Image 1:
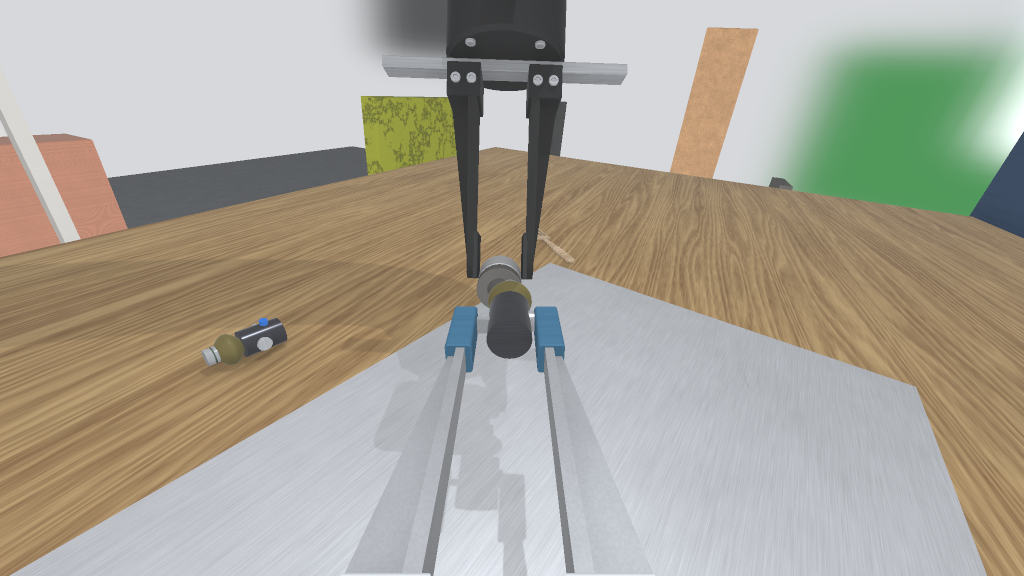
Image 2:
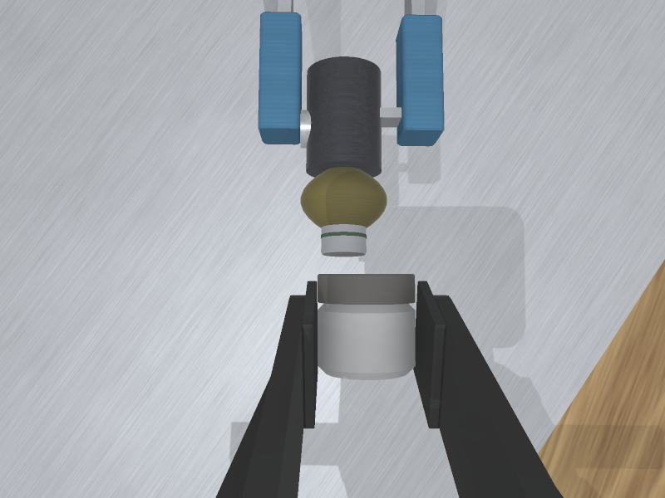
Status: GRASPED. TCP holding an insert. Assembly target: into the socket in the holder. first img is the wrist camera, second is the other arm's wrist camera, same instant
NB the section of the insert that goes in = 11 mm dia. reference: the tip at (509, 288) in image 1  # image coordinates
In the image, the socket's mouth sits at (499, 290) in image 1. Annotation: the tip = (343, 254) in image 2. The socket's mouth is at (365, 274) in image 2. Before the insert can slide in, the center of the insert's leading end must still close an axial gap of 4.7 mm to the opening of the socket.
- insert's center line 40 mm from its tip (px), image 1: (509, 332)
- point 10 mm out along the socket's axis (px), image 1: (498, 297)
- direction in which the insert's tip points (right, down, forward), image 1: [0.00, -0.45, 0.89]
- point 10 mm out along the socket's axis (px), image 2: (365, 233)
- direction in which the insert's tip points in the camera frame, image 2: [0.00, 0.99, -0.12]
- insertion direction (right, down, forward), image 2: [0.00, 1.00, -0.04]
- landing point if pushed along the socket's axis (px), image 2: (343, 274)
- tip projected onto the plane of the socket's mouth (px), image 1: (509, 285)
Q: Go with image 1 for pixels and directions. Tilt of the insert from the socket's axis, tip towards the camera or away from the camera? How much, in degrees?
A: towards, 4.7°
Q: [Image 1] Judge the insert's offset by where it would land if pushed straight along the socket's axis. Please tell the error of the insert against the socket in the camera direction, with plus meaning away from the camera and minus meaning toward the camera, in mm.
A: -2.8 mm
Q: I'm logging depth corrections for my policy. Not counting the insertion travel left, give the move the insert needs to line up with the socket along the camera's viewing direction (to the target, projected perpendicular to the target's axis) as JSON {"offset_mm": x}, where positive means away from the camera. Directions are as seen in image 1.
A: {"offset_mm": 2.8}
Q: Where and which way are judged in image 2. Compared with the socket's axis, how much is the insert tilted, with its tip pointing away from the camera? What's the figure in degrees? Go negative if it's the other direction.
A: -4.7
